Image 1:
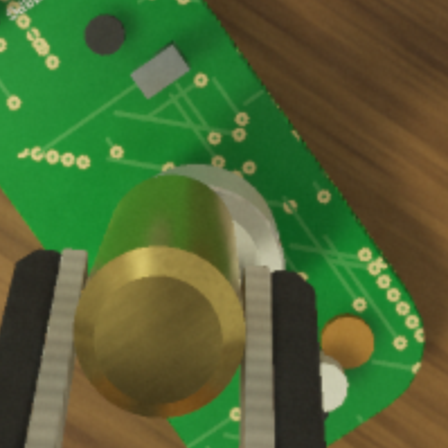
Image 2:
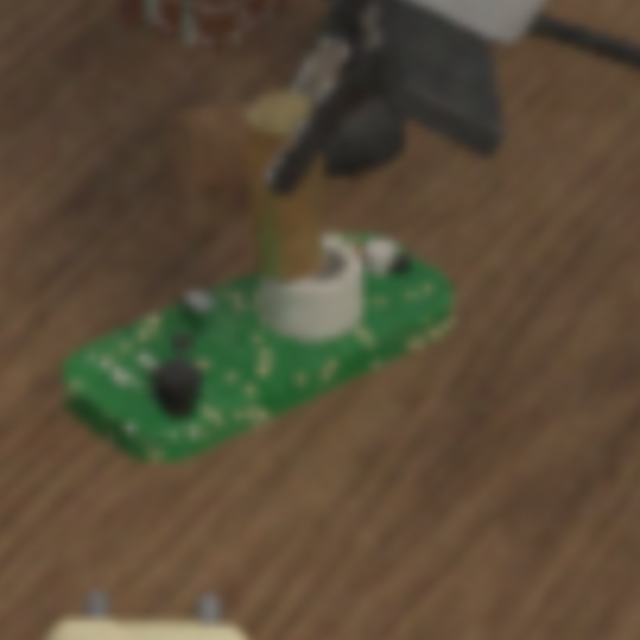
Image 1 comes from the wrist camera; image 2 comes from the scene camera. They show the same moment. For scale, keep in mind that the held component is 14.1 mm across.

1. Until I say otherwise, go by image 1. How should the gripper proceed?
Tilt the held component's tail end 3 deg away from the camera, pivoting on its tip. Move the held component 2.9 mm right and 4.4 mm away from the camera. Then slide it straight in.
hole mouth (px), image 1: [197, 272]
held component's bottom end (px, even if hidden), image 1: [172, 234]
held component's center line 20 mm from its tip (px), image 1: [165, 282]
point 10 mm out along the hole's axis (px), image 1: [197, 302]
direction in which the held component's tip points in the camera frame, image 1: [0.04, -0.01, 1.00]
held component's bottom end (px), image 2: [288, 269]
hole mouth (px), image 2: [310, 262]
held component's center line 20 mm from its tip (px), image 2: [286, 181]
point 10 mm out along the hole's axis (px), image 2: [311, 218]
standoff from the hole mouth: 0.4 mm
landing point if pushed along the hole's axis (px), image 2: [288, 270]
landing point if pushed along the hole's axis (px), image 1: [172, 233]
